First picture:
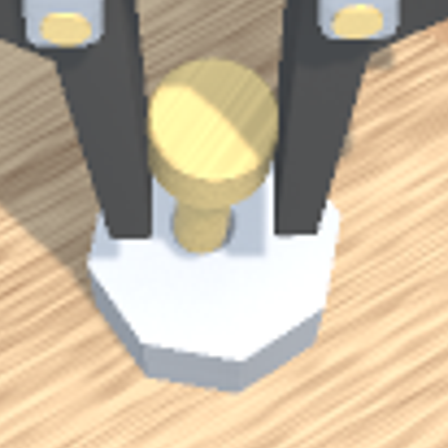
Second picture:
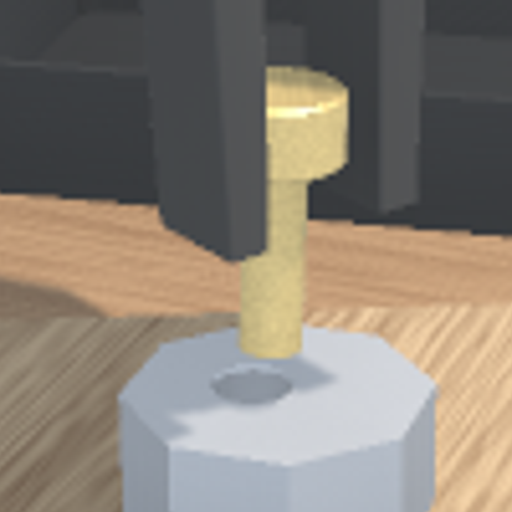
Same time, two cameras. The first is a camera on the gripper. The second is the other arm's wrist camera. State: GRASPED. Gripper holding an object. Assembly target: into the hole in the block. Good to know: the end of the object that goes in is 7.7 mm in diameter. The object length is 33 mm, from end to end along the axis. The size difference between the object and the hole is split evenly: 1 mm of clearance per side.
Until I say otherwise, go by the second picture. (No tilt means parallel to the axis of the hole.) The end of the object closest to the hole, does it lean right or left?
It leans left.

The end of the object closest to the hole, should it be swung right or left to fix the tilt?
It should be swung right.

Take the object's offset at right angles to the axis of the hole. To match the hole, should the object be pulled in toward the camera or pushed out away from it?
Pushed out

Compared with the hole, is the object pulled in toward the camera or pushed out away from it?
Pulled in

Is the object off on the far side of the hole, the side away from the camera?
No

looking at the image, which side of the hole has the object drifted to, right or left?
right

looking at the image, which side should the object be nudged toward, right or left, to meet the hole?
left

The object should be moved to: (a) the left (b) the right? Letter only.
a
